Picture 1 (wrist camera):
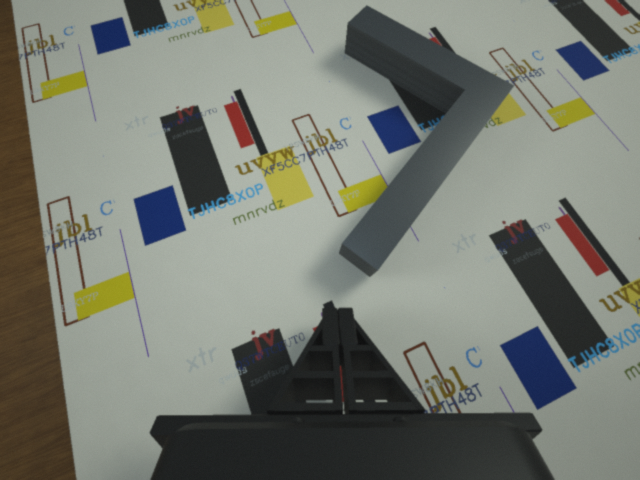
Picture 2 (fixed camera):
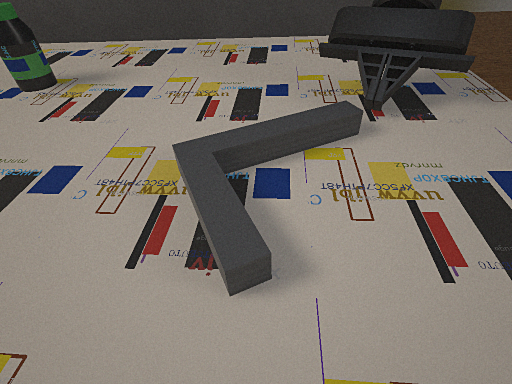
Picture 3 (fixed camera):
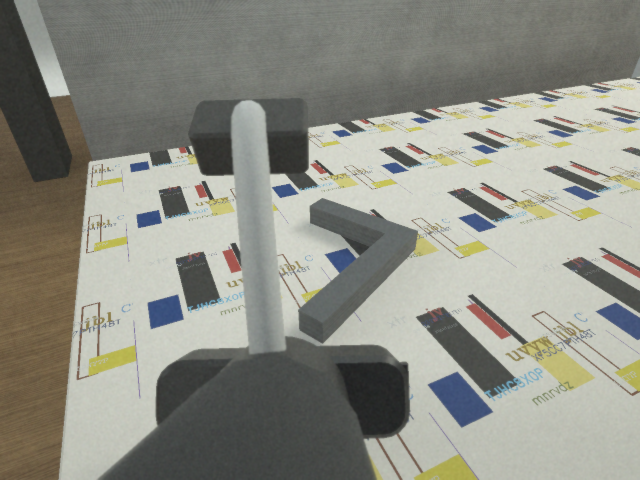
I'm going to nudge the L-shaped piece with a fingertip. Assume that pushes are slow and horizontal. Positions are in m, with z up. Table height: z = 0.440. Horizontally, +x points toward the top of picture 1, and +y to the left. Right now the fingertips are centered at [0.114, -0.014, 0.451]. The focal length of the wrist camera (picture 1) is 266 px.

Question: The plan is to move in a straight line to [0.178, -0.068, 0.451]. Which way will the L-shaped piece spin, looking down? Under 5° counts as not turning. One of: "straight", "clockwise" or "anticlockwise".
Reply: anticlockwise

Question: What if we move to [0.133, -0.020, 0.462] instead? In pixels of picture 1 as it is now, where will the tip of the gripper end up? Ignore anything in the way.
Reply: [348, 277]
